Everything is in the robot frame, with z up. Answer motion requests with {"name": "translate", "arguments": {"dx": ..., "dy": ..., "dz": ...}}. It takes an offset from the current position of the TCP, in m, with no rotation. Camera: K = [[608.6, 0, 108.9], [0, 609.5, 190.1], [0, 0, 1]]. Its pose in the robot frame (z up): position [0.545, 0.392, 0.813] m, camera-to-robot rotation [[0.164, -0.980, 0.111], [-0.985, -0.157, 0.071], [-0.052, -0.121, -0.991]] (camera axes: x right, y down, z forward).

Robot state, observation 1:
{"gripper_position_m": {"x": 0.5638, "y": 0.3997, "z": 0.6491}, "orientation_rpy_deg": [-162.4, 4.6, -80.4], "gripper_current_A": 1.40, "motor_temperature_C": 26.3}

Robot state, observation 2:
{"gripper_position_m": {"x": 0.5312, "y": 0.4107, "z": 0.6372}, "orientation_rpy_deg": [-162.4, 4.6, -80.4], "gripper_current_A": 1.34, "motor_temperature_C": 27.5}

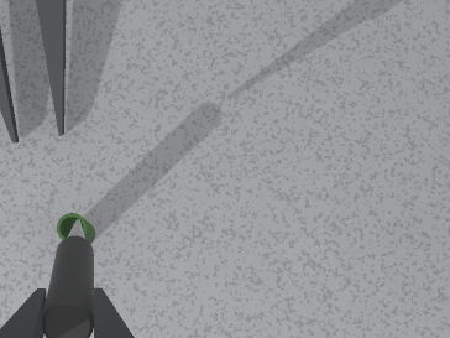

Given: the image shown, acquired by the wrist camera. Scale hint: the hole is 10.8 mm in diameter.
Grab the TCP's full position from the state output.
{"x": 0.5312, "y": 0.4107, "z": 0.6372}

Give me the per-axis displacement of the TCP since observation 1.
{"x": -0.0326, "y": 0.0110, "z": -0.0119}

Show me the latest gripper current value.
1.34 A
